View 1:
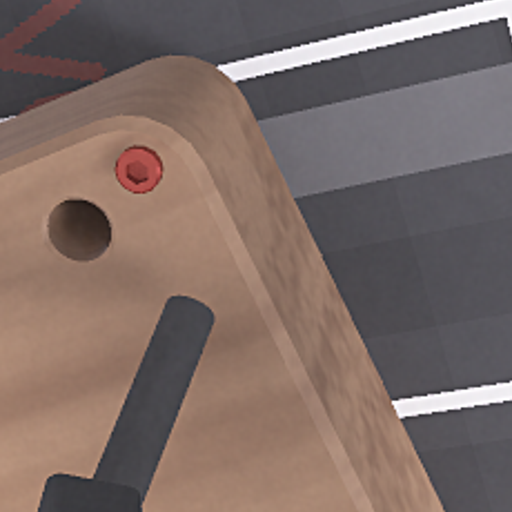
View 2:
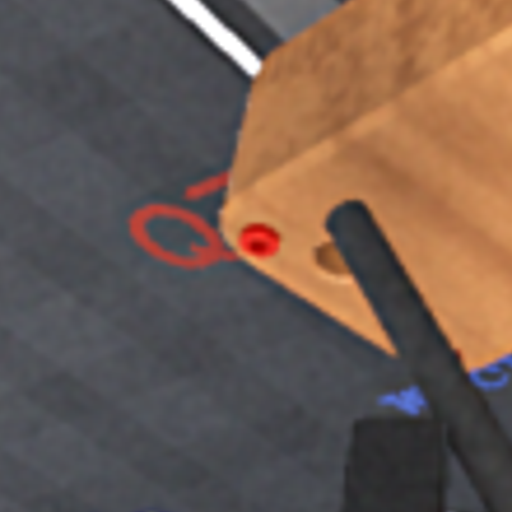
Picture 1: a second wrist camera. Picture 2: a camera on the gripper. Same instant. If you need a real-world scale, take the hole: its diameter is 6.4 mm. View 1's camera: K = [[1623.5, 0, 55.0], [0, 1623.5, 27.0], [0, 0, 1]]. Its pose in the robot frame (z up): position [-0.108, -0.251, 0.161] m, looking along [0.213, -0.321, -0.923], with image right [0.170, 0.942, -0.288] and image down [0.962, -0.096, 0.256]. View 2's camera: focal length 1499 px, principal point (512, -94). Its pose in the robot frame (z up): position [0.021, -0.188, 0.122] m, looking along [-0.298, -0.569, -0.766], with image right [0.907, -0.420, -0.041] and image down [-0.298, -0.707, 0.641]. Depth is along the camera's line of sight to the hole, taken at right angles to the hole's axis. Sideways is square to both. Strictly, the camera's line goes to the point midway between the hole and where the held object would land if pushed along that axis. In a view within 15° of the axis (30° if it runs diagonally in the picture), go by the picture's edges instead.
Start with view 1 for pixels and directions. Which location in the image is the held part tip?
(190, 311)

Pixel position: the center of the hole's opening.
(77, 232)

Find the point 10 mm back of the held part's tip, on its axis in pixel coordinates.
(153, 402)

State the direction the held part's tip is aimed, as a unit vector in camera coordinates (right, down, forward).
[0.38, -0.69, 0.61]

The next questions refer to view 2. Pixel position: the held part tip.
(345, 216)

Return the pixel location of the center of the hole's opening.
(342, 262)

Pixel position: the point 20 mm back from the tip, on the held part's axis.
(435, 367)

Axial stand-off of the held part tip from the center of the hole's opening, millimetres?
4 mm

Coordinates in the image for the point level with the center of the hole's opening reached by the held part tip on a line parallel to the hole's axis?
(350, 187)

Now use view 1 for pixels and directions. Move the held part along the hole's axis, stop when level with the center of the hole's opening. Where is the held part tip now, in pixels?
(198, 294)

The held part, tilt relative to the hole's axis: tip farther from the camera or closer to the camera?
closer

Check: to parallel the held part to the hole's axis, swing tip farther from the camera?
yes
